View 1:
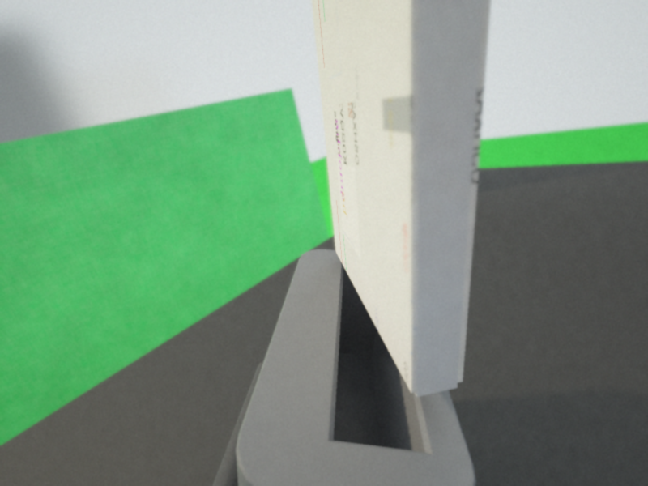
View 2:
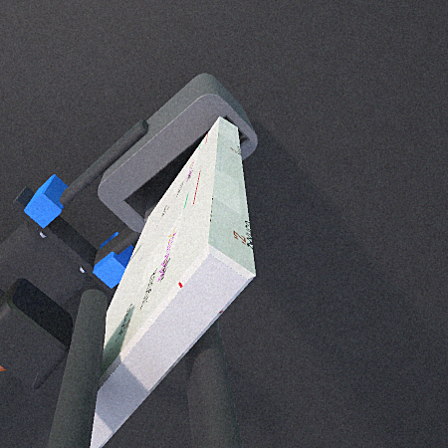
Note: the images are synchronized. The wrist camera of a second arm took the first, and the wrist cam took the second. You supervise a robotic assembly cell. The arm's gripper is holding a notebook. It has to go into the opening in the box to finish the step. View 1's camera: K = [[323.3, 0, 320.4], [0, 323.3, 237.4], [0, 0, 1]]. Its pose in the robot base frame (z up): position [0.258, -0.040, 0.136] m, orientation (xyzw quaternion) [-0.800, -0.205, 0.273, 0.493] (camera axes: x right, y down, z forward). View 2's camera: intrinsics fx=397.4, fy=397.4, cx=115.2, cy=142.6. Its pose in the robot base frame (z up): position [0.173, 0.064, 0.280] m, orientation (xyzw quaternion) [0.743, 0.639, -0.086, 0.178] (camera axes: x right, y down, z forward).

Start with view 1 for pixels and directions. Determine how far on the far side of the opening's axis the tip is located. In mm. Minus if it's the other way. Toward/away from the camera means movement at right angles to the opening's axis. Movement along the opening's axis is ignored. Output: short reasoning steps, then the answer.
View 1: tip at (378, 299), opening at (369, 316)
View 2: tip at (190, 173), opening at (182, 172)
Let g be the gap along the axis, d the offset away from view 1's camera, and s the offset to the right in view 1
s ≈ 1.6 mm
In view 1 it looks 5.0 mm out along the axis: 0.81 g + 0.58 d - 0.01 s = 5.0
In view 2 it looks 4.2 mm across the axis (right is positive): 0.83 d + 0.56 s = 4.2
Solving: g = 3.3 mm, d = 4.0 mm
Answer: 4.0

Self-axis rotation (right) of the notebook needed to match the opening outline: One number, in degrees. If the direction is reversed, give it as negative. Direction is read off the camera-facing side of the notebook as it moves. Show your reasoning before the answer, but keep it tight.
Across its tip, its midline runs from (364, 301) to (392, 296)
Matched to the opening, that would run from (364, 299) to (393, 298)
So it's rolled about 15° right
Answer: -15

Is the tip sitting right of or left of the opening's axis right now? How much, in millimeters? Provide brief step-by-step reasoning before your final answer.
Tip at (378, 299), opening at (369, 316)
Gap along the axis ≈ 3.3 mm
Pushed straight in, it lands at (377, 309)
Its miss has a component of 6.1 px right
Scale that way ≈ 3.72 px/mm
Offset = 6.1 / 3.72 = 1.6 mm
Answer: 1.6 mm right

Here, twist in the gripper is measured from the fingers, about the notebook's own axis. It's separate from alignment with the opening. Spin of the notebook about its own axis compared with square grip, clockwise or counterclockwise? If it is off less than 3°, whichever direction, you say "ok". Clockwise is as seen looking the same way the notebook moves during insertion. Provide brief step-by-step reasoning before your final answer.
Across its tip, its midline runs from (364, 301) to (392, 296)
Square in the fingers, that would run from (368, 304) to (388, 293)
So it's rolled about 27° clockwise
Answer: Clockwise
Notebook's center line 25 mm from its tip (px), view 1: (374, 212)
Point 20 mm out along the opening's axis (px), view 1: (379, 249)
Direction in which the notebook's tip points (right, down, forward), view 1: [0.11, 0.92, 0.37]
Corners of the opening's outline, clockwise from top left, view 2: (124, 201), (226, 117), (247, 139), (144, 220)
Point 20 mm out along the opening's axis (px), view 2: (182, 190)
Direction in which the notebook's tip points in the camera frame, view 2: [0.26, -0.24, 0.93]
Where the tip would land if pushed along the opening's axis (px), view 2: (190, 170)

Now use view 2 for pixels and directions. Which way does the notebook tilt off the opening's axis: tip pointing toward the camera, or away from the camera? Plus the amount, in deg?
7° away

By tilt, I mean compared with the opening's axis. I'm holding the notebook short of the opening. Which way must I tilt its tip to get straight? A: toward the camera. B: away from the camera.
A
